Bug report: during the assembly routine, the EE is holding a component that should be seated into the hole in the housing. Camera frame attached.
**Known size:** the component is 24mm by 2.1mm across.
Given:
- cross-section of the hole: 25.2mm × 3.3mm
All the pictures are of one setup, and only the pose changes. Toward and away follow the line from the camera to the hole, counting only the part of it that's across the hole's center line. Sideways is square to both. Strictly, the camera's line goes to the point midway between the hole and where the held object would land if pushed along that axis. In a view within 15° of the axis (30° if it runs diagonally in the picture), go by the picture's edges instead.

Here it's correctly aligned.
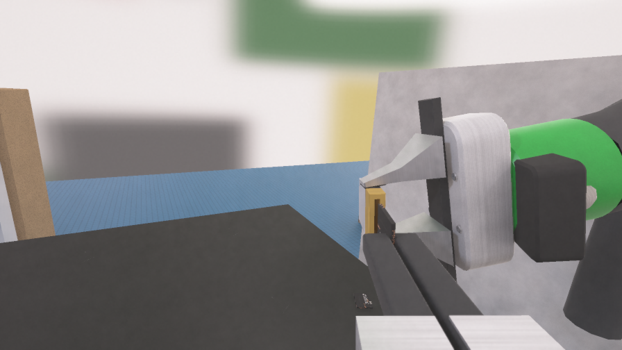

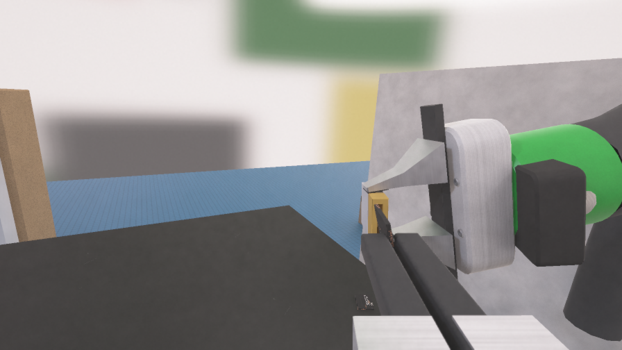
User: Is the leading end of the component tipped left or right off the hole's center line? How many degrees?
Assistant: 0.0 degrees
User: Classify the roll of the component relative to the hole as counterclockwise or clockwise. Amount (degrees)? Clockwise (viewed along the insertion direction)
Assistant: Counterclockwise, 11.5 degrees
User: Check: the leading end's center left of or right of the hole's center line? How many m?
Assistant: Left, 0.0002 m
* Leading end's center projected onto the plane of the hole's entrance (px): (376, 217)

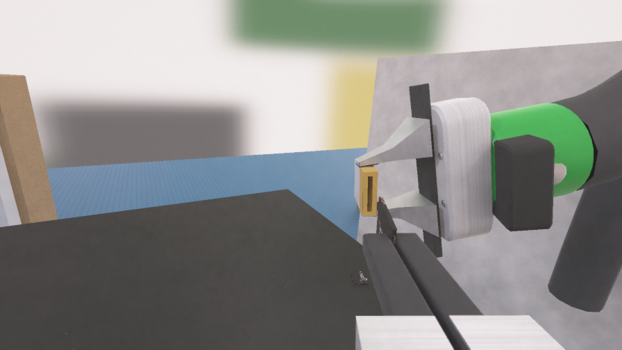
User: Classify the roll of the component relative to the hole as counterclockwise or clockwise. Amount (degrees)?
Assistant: 0.0 degrees
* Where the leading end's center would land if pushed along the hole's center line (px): (370, 198)

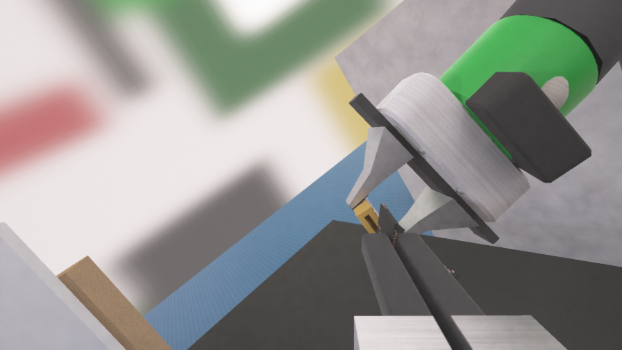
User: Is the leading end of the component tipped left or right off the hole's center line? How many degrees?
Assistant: 0.0 degrees
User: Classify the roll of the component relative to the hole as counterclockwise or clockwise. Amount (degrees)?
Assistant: Clockwise, 41.8 degrees
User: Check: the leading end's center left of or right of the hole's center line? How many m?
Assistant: Right, 0.0030 m
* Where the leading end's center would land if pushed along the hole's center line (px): (379, 222)
